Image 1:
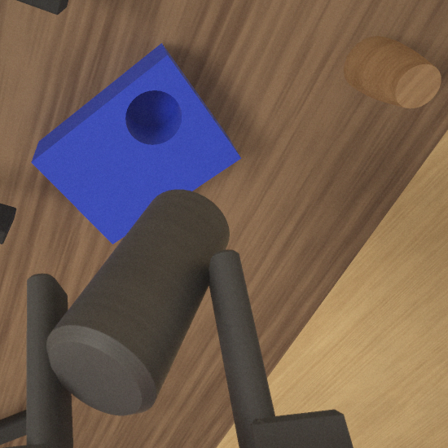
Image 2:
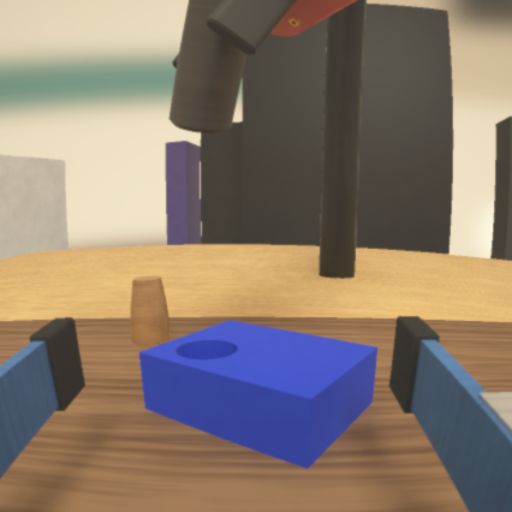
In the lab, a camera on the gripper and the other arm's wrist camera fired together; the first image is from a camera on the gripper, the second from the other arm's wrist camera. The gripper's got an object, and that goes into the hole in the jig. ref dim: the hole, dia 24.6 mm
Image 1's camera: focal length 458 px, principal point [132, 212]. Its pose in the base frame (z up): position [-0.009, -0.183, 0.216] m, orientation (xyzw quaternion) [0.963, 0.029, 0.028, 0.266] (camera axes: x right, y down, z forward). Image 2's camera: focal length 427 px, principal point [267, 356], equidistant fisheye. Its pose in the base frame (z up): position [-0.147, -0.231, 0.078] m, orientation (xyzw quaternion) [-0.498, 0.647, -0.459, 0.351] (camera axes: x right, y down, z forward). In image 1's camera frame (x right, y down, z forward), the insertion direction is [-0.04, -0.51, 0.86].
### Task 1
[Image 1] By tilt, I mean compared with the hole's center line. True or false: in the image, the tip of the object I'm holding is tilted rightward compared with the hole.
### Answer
True
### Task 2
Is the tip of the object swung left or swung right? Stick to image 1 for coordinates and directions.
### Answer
It's swung right.
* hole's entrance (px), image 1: [153, 118]
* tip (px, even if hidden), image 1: [189, 223]
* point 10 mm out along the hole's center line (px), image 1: [155, 126]
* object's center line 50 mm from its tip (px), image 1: [103, 364]
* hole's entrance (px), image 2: [206, 349]
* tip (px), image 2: [199, 126]
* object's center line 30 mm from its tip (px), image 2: [213, 49]
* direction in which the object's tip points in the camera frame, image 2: [-0.22, 0.70, 0.68]
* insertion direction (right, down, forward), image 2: [0.00, 0.94, 0.33]
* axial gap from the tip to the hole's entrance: 86.4 mm
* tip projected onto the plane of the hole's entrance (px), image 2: [204, 347]
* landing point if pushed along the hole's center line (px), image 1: [160, 117]
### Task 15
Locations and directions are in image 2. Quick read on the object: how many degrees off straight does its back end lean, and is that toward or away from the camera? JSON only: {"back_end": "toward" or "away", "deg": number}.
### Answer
{"back_end": "toward", "deg": 26}
